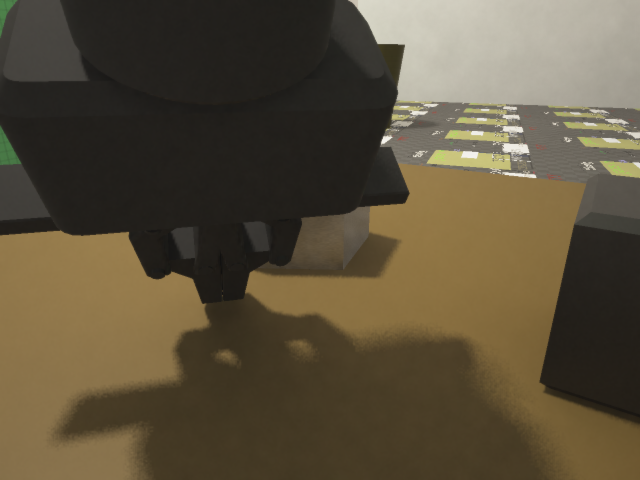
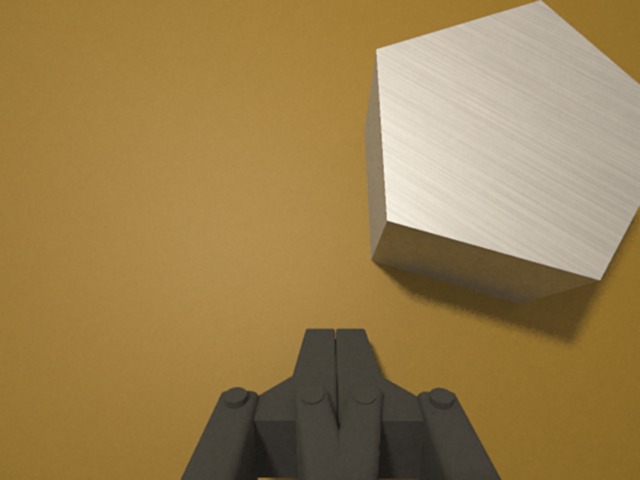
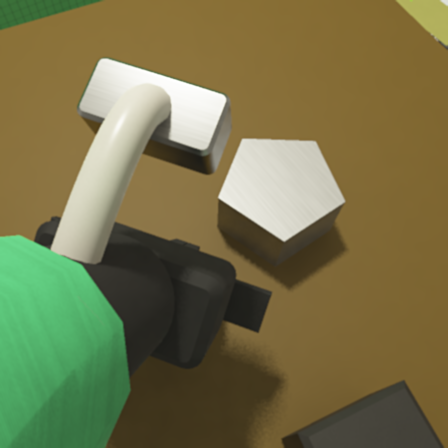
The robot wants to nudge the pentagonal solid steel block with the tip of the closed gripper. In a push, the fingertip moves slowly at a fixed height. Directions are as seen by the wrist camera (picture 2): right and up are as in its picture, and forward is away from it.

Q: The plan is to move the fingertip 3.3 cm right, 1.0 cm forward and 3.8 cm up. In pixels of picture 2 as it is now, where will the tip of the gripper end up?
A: (442, 216)

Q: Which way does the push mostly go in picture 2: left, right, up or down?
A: up

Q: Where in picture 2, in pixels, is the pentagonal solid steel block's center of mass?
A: (486, 162)

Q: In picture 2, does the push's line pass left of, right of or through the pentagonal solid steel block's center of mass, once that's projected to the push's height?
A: Through it

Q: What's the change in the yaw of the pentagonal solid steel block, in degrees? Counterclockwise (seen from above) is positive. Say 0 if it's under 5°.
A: 0

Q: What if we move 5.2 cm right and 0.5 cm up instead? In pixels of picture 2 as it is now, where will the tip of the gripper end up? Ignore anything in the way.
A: (524, 334)
